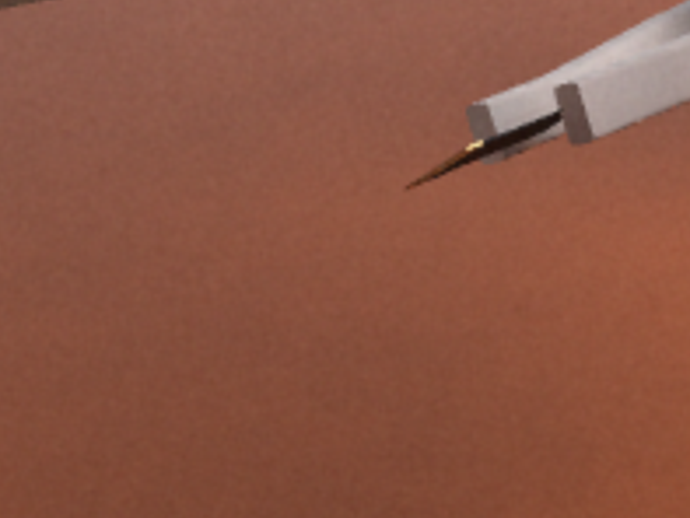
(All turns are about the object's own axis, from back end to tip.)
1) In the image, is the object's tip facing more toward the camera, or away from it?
toward

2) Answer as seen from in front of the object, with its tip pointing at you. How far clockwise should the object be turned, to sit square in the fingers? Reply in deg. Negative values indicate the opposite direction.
15

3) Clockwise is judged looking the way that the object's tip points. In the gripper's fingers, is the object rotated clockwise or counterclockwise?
clockwise
